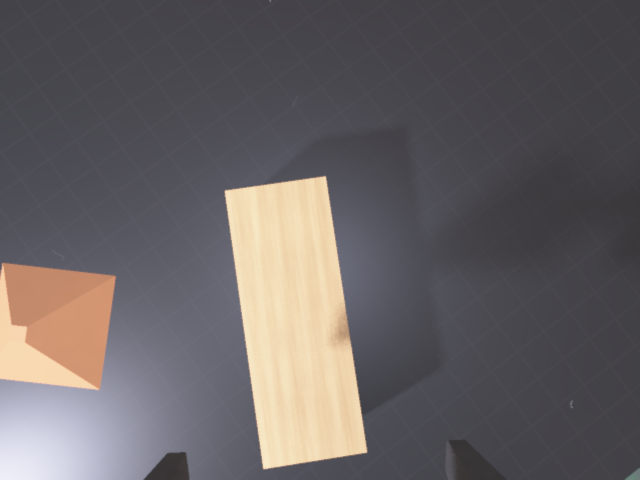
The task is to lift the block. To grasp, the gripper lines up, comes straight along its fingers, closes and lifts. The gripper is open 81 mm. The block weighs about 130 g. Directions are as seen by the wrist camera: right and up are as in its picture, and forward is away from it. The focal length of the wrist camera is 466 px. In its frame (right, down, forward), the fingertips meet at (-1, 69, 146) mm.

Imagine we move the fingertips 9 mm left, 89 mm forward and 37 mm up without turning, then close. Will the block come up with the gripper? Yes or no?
Yes

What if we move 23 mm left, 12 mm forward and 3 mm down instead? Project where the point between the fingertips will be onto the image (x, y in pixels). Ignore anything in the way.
(251, 451)

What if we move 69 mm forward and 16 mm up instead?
(318, 354)

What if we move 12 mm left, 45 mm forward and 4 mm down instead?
(288, 419)

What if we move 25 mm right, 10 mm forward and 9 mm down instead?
(391, 474)

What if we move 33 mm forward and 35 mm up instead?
(318, 327)

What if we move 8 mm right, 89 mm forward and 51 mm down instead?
(333, 478)

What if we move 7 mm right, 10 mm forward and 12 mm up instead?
(338, 408)
